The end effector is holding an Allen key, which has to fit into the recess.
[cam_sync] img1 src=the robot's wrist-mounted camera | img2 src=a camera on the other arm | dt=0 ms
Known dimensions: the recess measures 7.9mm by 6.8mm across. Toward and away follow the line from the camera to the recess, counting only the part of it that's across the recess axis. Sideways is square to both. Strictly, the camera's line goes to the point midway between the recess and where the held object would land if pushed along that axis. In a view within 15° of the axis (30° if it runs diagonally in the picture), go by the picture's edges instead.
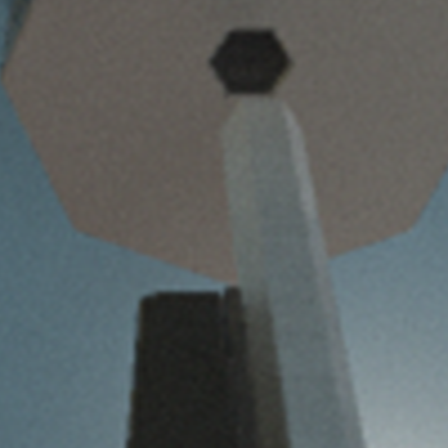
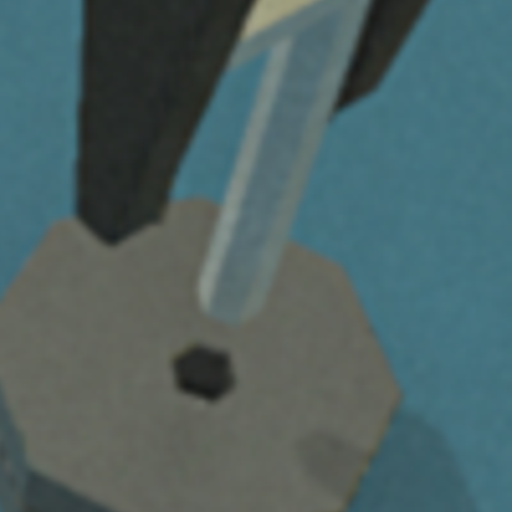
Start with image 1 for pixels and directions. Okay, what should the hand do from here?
It's lined up and straight, so slide it straight in.
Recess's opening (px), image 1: [250, 63]
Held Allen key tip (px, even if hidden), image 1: [260, 127]
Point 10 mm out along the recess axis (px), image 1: [257, 111]
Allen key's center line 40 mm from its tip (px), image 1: [305, 409]
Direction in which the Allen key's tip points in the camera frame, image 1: [0.00, -0.43, 0.90]
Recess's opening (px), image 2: [205, 371]
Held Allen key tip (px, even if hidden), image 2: [228, 301]
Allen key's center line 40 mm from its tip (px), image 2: [313, 44]
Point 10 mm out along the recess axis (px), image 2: [223, 318]
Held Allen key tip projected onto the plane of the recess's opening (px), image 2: [204, 371]
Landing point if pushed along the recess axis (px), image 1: [250, 64]
